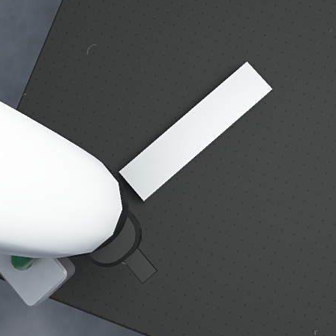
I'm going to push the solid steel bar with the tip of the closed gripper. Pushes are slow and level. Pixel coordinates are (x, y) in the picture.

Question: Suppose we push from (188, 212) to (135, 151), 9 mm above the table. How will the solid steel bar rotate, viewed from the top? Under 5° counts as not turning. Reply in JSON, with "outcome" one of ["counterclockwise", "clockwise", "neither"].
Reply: {"outcome": "clockwise"}
